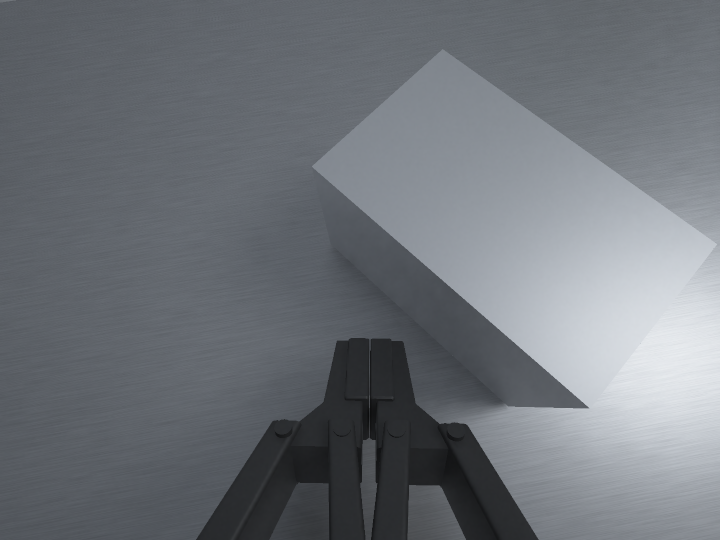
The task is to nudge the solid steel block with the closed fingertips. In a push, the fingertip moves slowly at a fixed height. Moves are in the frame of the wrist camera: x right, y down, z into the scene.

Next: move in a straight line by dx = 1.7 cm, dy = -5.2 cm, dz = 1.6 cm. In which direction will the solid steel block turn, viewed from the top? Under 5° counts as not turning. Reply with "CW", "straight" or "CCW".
CW

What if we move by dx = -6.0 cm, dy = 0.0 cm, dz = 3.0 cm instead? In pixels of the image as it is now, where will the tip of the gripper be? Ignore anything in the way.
(221, 343)

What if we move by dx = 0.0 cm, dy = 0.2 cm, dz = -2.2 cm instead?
(371, 383)

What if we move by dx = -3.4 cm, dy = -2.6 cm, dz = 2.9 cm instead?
(284, 281)

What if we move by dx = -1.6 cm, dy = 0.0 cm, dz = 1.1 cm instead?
(325, 352)

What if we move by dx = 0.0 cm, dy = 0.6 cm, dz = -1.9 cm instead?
(371, 393)

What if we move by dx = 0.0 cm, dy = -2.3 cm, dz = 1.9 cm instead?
(368, 288)
